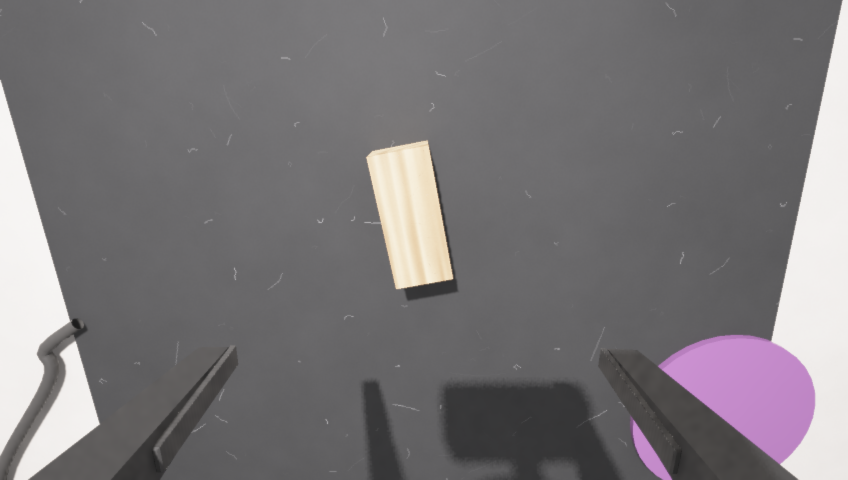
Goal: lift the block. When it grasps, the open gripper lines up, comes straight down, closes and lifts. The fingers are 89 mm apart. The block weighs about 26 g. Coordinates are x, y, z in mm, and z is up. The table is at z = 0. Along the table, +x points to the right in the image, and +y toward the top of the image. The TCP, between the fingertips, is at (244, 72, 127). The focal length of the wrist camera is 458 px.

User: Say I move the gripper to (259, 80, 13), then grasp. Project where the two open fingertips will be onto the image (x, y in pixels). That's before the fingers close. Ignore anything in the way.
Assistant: (359, 214) and (544, 215)

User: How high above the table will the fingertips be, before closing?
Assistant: 13 mm

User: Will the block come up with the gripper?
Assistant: Yes
